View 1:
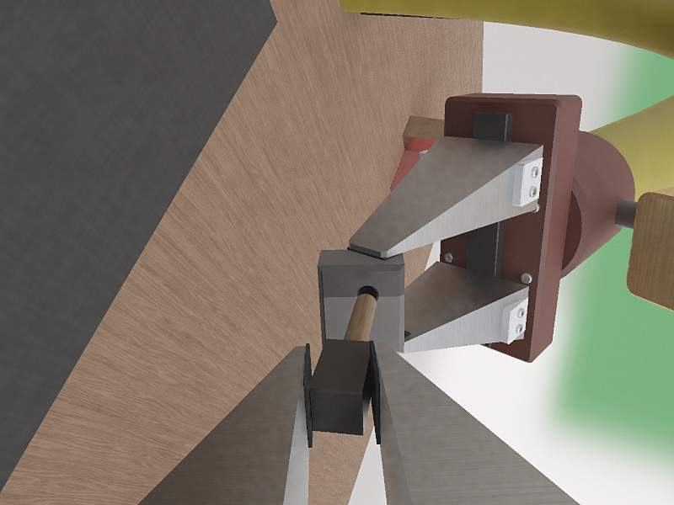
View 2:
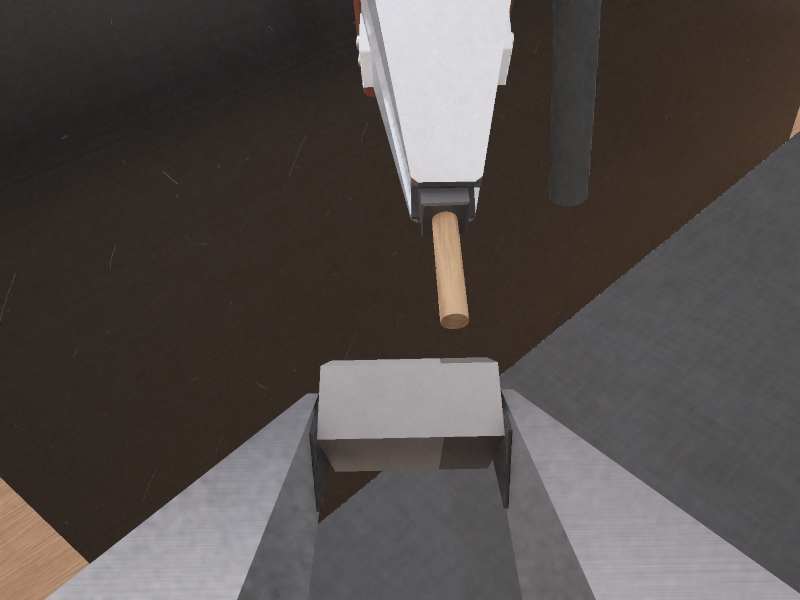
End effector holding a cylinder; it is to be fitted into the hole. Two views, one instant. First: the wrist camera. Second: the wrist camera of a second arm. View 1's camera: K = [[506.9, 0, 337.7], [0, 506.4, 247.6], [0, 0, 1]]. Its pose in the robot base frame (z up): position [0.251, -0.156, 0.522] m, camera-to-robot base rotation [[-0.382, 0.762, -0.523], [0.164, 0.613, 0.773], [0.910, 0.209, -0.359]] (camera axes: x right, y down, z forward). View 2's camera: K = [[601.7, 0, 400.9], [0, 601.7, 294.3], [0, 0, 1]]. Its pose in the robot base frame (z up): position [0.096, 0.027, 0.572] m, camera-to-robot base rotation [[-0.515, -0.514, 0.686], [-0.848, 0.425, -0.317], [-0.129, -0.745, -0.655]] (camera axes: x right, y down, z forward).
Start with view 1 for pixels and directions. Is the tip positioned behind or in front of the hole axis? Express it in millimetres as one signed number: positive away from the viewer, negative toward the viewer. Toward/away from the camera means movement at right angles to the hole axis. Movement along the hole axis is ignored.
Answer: -4
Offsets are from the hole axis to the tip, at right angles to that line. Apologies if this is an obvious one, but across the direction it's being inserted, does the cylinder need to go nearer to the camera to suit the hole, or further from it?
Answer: further
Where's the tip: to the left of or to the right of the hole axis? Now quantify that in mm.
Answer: 0 mm
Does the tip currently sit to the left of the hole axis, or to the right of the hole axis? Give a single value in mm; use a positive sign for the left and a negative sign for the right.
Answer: 0
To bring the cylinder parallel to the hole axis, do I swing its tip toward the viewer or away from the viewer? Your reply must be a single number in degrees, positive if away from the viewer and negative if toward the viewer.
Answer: 1
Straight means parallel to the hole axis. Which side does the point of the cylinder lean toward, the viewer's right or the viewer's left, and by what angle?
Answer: The viewer's right, 7°
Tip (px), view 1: (366, 303)
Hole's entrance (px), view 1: (367, 295)
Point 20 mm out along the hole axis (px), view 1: (366, 325)
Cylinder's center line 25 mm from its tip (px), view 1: (353, 347)
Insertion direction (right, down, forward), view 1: [0.06, -0.36, 0.93]
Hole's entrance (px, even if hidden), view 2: (440, 377)
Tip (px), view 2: (454, 321)
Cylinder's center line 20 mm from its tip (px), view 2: (447, 251)
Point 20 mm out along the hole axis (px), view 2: (436, 293)
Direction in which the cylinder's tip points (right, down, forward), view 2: [0.03, 0.82, -0.57]
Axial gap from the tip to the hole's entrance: 13 mm
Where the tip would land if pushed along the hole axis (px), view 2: (458, 377)
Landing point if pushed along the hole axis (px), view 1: (366, 285)
